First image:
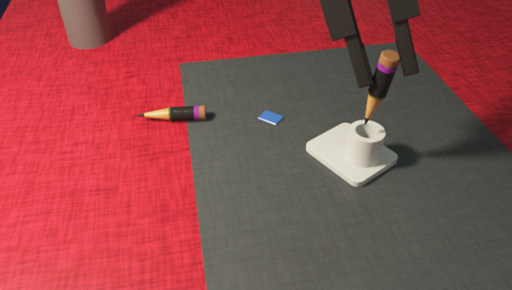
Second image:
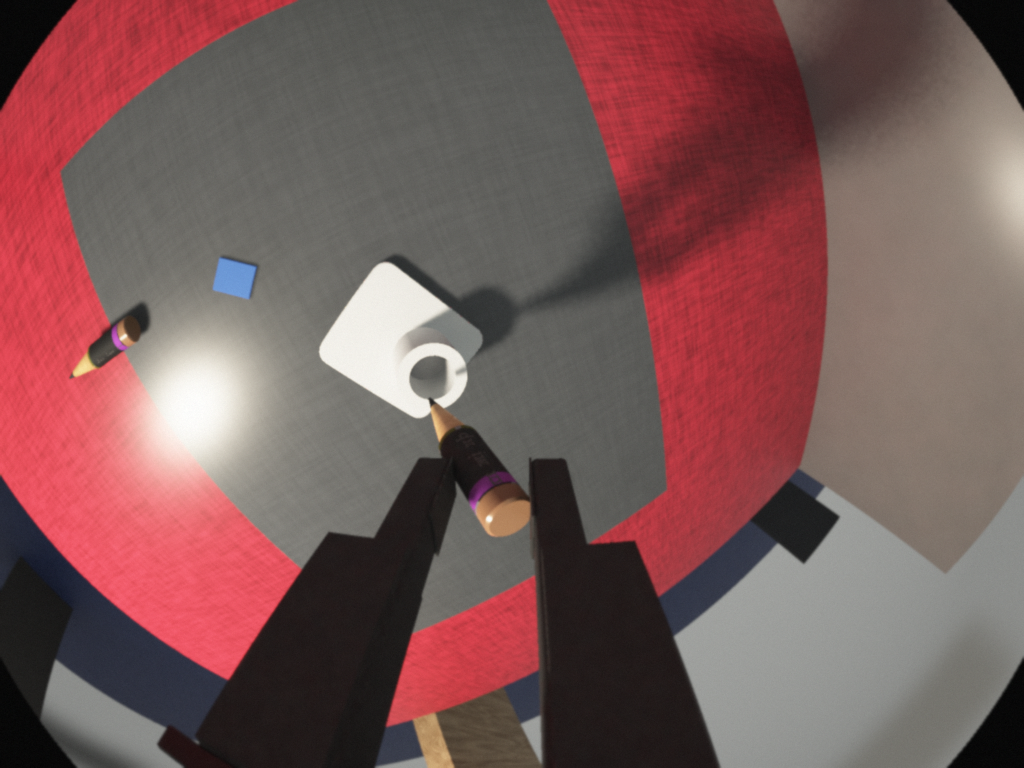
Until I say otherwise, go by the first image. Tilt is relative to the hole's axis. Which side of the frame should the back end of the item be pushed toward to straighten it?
Left
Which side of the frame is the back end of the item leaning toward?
Right
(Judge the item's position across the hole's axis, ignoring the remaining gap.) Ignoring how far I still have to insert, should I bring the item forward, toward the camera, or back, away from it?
I should bring it back.
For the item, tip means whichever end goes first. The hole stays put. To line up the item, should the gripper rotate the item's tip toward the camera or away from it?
Rotate the tip 4° toward the camera.
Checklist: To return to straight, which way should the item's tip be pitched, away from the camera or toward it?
The tip should be pitched 4° toward the camera.
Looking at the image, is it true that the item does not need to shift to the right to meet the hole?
No
